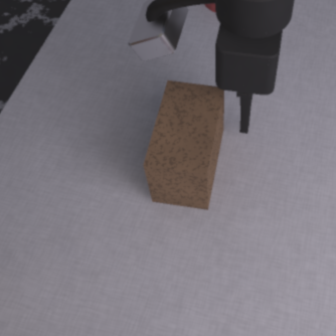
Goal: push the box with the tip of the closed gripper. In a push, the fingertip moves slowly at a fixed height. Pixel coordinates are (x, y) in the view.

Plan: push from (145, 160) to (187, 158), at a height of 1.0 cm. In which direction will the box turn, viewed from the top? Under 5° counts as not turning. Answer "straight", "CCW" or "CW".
straight
